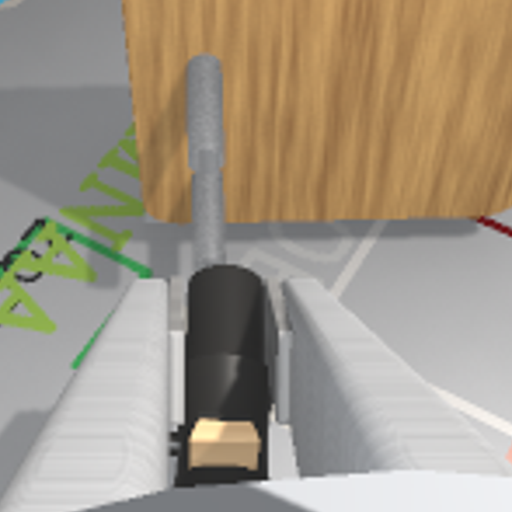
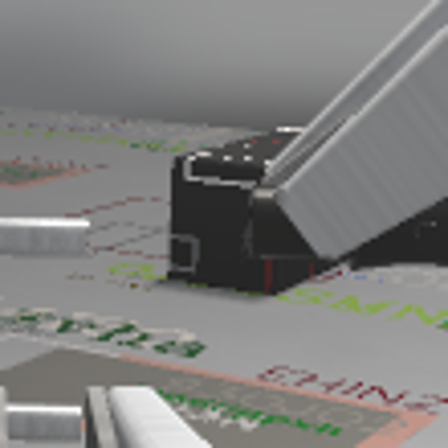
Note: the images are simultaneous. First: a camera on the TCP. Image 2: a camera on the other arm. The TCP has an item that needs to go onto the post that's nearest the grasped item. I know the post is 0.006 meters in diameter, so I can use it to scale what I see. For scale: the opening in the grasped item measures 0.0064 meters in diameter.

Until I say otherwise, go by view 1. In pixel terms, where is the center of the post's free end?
[206, 162]
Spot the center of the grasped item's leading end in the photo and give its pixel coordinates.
[225, 284]
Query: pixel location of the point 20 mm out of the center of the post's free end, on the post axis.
[207, 264]
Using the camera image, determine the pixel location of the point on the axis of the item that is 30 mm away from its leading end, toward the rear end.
[222, 475]
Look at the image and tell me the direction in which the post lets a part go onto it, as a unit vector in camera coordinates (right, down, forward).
[0.00, -0.81, 0.59]
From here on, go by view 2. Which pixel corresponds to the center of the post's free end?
[86, 238]
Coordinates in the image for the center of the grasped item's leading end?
[249, 221]
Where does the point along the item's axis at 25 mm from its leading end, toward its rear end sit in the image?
[413, 225]
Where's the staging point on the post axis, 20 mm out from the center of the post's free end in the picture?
[215, 240]
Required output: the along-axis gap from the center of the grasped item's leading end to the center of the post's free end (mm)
25.4 mm
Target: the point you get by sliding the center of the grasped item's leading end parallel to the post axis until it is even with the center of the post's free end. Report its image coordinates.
[87, 218]
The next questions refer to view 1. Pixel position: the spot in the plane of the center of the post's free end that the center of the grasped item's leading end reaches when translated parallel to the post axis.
[222, 151]
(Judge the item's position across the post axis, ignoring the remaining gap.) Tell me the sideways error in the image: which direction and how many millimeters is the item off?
Right, 2.6 mm
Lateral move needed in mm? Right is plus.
-2.6 mm
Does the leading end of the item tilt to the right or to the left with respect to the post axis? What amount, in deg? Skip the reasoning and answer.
Right, 2 degrees
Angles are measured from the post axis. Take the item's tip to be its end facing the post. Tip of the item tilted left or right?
Right
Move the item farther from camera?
Yes
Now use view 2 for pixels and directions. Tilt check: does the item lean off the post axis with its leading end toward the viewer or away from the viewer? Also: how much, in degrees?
Away, 2 degrees
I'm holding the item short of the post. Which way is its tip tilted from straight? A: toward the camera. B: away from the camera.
B
